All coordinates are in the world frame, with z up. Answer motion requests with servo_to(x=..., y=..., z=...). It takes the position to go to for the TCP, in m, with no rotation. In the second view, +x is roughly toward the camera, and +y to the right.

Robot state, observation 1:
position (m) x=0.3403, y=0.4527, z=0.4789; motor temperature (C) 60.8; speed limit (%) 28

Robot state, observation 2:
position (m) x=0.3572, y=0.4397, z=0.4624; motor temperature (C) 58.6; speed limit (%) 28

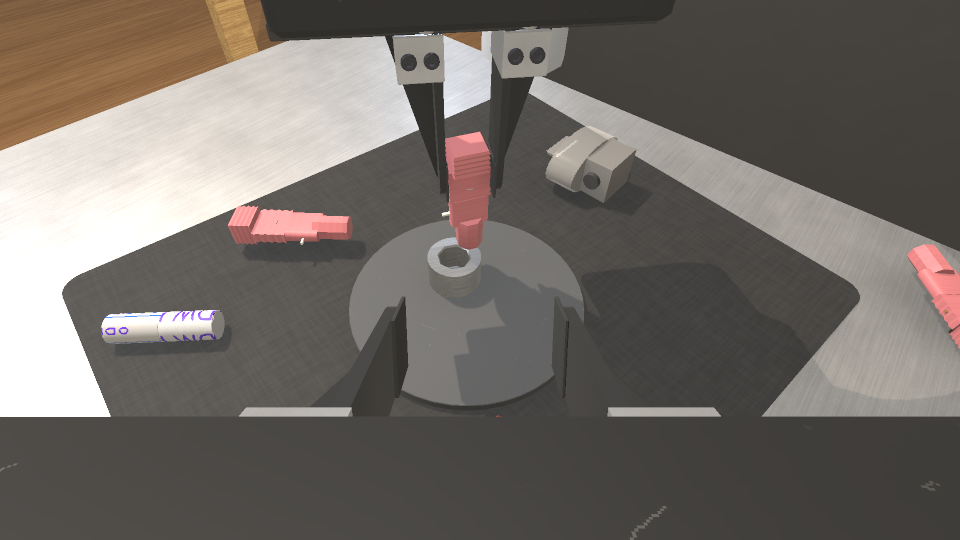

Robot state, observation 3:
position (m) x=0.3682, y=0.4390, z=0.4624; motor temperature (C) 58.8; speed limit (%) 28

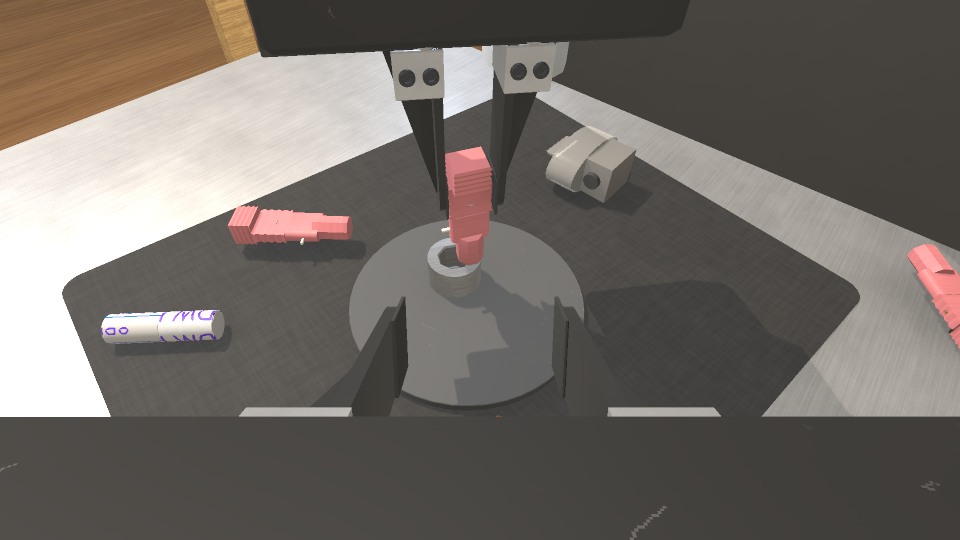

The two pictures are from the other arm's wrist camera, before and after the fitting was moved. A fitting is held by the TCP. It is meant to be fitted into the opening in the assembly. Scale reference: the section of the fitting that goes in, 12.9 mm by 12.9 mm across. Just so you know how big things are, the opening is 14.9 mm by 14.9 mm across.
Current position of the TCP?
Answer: x=0.3682, y=0.4390, z=0.4624

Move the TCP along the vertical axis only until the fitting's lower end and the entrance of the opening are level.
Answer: servo_to(x=0.3682, y=0.4390, z=0.4610)

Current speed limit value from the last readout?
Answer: 28%

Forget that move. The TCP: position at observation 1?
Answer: x=0.3403, y=0.4527, z=0.4789
